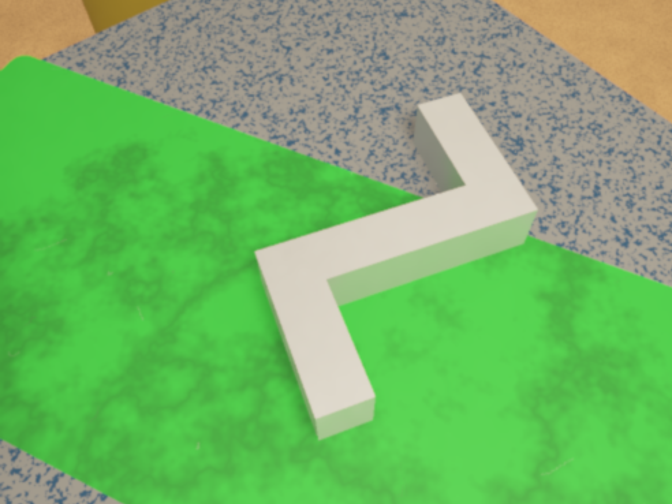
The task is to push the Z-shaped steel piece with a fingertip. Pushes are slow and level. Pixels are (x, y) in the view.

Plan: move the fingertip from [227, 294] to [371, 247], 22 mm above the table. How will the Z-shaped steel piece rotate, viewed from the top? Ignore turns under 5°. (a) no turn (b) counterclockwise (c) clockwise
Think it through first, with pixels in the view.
In the view, it goes mostly right.
The center of mass is at [397, 247]. Projected to the push's height, it's at [398, 238].
The push's line passes through the center of mass.
Pushing right, through the center of mass, slides it with almost no turn.
Answer: a
